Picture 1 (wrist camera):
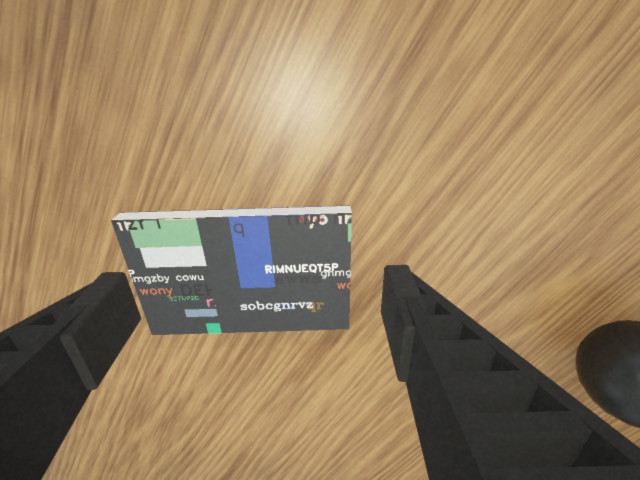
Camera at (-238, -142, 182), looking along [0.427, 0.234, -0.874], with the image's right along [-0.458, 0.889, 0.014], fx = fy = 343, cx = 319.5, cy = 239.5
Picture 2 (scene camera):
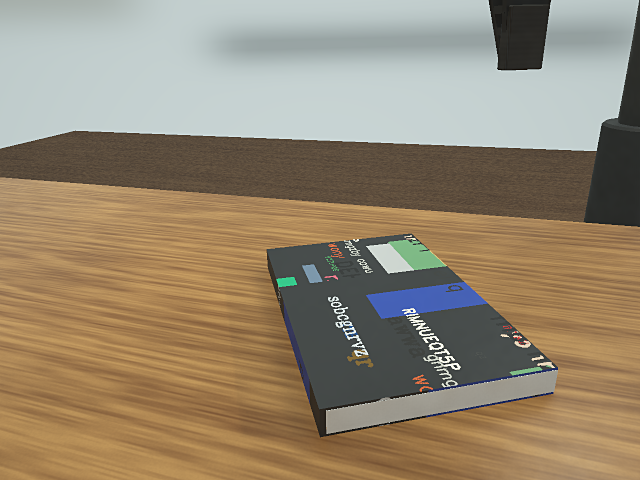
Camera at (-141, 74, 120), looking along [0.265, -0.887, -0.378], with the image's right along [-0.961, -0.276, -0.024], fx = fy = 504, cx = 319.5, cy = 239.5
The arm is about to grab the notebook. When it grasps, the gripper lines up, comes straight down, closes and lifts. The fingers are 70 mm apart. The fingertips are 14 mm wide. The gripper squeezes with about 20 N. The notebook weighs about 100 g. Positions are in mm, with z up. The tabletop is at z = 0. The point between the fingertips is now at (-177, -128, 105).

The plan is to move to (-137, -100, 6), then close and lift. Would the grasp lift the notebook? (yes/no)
no
